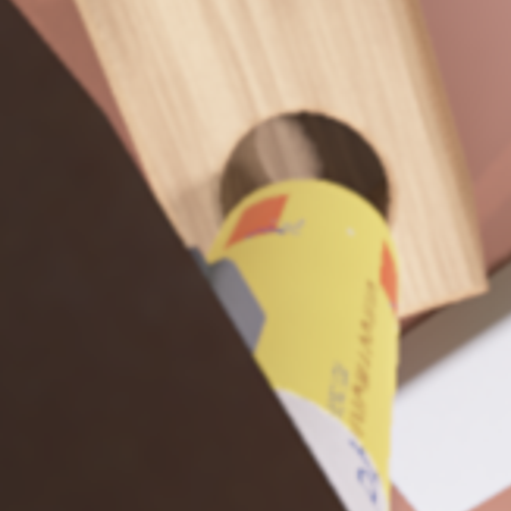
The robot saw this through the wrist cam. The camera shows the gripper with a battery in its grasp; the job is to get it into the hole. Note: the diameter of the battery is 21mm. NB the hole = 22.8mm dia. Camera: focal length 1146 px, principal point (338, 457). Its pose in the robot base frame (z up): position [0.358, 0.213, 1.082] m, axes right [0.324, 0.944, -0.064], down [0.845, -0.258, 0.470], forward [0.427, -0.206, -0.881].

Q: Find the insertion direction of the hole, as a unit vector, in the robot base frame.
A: [0.00, 0.00, -1.00]
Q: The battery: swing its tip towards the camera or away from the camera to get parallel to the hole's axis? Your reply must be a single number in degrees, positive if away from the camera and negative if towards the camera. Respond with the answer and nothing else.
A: 0
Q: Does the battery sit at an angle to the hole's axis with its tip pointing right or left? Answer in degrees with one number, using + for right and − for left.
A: 0
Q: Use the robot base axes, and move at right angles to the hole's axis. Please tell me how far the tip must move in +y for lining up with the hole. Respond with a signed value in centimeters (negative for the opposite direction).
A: -0.22
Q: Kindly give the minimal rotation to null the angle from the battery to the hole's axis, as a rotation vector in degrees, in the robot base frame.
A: [0, 0, 0]
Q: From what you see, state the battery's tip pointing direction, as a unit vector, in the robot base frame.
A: [0.00, 0.00, -1.00]
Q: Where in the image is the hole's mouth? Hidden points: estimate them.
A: (304, 200)
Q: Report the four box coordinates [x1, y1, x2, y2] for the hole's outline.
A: [218, 112, 390, 282]
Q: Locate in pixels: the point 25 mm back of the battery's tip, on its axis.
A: (281, 361)
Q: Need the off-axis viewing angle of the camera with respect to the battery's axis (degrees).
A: 20°
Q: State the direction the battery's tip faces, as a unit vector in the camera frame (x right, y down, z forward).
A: [0.06, -0.47, 0.88]
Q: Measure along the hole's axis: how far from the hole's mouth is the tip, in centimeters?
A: 2.66 cm
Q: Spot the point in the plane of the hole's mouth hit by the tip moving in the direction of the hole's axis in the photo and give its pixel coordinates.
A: (324, 206)
